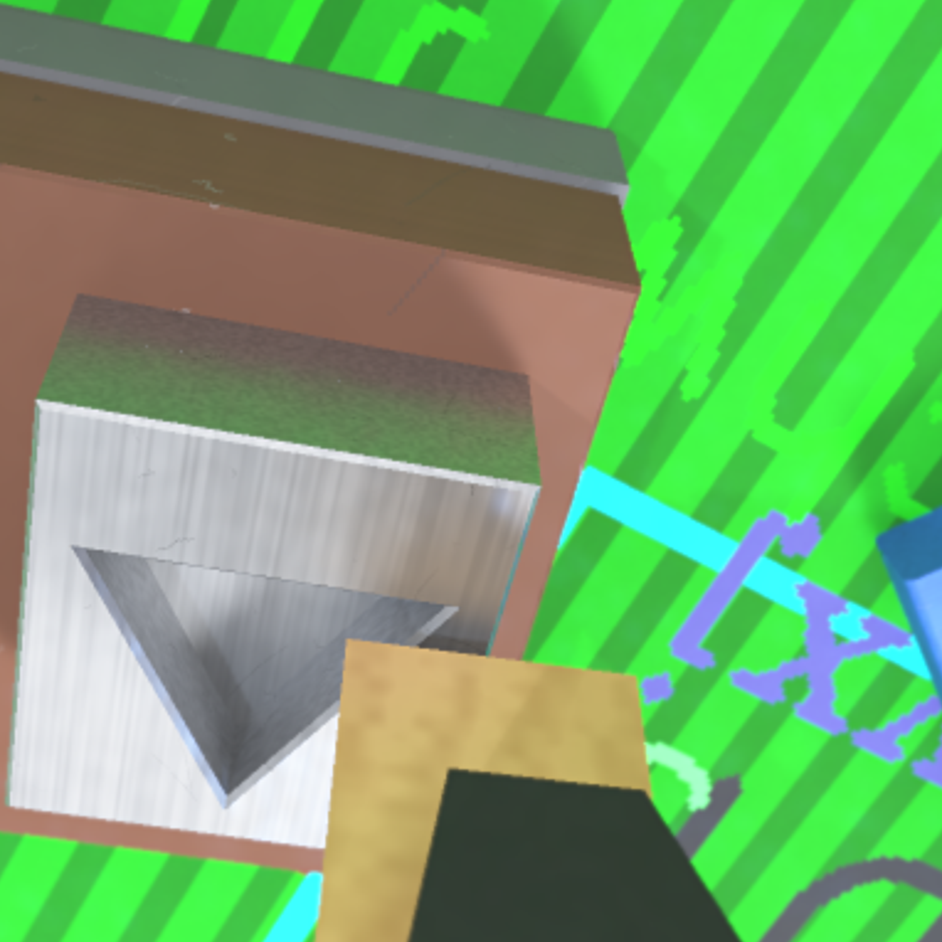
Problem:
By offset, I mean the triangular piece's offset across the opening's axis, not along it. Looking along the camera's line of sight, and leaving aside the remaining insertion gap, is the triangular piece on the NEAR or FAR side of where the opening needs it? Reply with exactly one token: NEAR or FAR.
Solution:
FAR
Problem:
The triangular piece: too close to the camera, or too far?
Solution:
Too far
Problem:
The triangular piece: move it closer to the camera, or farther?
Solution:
Closer
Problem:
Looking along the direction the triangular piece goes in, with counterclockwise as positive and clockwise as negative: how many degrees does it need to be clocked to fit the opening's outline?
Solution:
-3.4°
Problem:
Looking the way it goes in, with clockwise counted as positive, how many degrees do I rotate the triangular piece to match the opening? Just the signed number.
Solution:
+3.4
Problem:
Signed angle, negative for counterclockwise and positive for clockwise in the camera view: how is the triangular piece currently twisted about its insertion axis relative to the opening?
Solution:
-3.4°
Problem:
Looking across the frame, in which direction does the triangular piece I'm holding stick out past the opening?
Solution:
To the right.
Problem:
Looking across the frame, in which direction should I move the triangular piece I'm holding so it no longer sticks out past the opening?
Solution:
To the left.
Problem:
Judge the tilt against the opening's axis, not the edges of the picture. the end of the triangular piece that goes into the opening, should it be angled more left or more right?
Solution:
left
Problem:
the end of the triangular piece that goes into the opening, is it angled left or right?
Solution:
right
